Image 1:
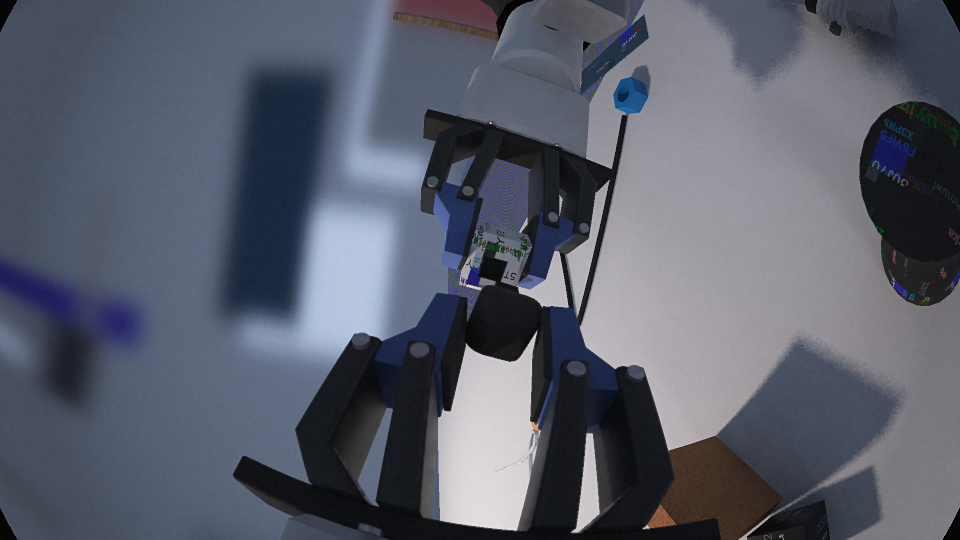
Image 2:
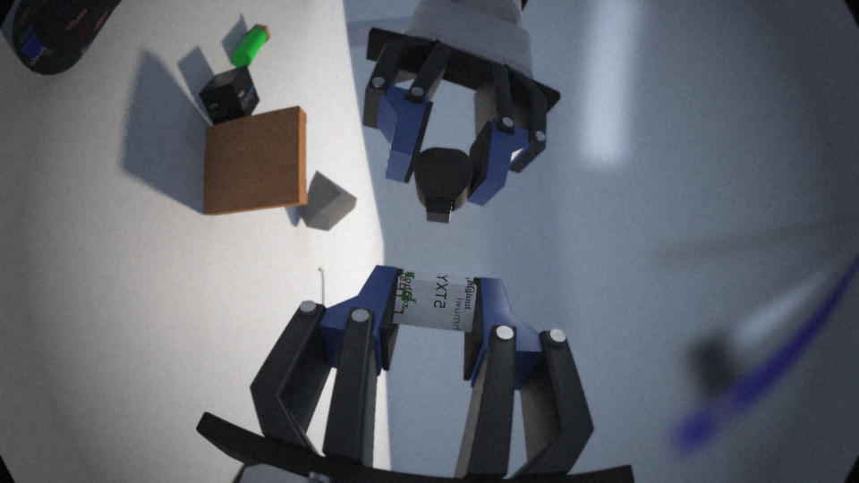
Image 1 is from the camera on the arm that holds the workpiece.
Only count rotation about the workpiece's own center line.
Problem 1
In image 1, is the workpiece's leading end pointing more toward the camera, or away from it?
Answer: away
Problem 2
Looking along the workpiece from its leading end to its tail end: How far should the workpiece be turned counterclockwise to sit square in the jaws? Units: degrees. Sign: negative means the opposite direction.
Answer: -15.7
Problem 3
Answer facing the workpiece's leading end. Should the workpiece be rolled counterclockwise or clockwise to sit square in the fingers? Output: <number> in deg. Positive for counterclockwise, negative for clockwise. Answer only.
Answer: -15.7
